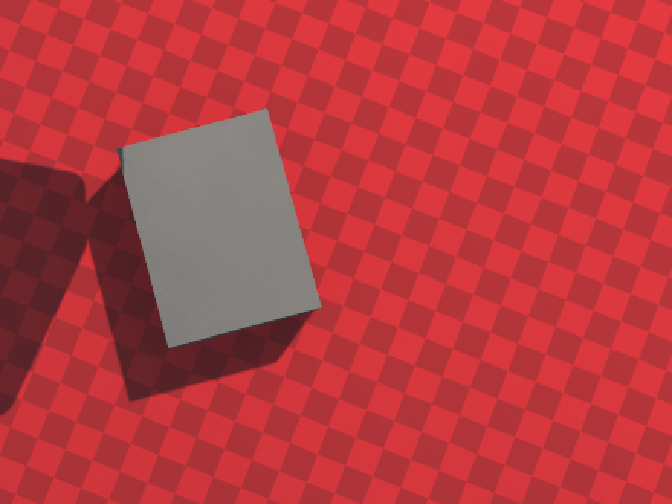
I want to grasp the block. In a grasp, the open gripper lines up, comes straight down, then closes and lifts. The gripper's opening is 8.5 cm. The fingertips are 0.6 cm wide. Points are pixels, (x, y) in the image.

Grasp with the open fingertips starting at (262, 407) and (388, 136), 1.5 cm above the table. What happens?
It slips out as the fingers close.
